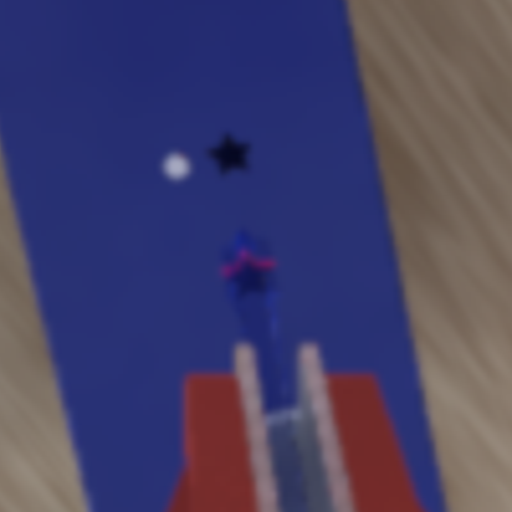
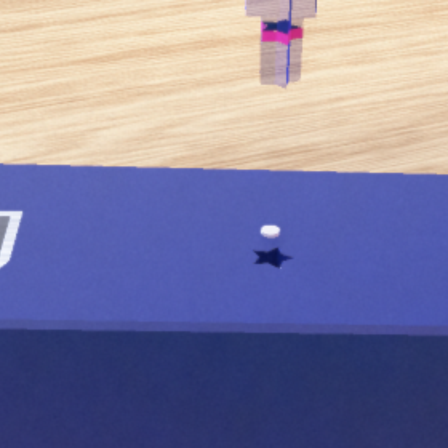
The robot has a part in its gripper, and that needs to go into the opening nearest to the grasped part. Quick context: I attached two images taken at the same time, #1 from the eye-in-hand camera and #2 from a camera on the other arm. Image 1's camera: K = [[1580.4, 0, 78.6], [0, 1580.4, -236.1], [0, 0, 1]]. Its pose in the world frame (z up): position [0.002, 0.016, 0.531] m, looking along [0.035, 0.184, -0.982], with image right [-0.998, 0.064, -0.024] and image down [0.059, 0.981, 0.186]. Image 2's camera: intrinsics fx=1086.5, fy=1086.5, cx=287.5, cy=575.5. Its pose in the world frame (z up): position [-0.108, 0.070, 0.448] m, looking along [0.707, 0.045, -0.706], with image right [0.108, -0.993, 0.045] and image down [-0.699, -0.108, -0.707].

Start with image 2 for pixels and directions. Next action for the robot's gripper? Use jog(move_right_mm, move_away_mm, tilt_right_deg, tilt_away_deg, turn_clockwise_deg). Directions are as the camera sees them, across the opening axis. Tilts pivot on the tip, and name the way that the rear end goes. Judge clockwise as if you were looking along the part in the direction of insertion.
jog(0.0, -0.1, 0, 0, 0)
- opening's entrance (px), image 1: (231, 154)
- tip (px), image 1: (245, 248)
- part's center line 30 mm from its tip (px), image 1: (284, 476)
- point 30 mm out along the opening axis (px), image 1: (259, 325)
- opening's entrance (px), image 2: (271, 257)
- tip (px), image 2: (278, 80)
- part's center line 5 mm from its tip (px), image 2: (280, 23)
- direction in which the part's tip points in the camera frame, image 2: [-0.04, 0.70, 0.71]
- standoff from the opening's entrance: 18.0 mm
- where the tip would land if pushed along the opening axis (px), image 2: (271, 256)
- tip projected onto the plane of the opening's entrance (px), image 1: (229, 155)
